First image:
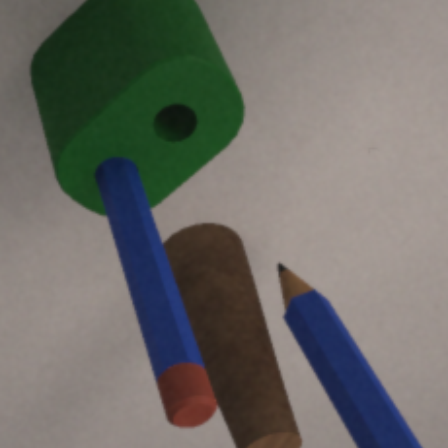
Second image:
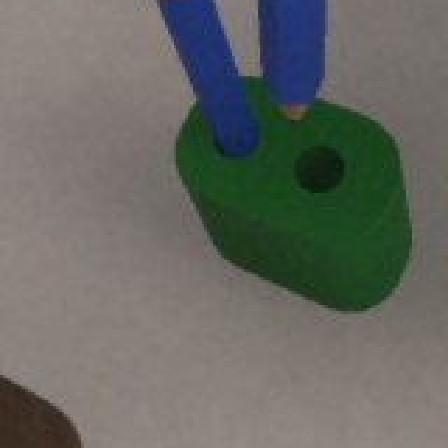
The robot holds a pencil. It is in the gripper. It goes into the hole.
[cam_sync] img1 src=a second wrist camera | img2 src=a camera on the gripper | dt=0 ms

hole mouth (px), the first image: (175, 123)
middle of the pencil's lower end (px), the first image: (279, 264)
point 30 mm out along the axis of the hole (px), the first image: (210, 211)
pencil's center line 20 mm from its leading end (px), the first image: (317, 328)
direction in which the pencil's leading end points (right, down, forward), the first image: [-0.41, -0.70, 0.59]
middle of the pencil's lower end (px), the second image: (294, 121)
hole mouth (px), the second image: (319, 169)
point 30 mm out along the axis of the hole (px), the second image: (300, 98)
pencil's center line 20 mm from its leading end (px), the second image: (292, 61)
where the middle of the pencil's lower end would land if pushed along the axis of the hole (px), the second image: (324, 224)
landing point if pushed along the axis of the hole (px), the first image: (220, 133)
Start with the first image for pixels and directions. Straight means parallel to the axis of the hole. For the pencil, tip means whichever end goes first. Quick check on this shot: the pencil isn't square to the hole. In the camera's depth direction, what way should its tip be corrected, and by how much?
Toward the camera, 5°
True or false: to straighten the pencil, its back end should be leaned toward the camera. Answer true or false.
false
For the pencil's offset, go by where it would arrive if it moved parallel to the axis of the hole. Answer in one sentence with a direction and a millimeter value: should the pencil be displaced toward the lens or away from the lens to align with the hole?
It should be displaced 7 mm toward the lens.
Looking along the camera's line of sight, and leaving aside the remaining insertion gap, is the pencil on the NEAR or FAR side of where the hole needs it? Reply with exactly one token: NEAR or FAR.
FAR
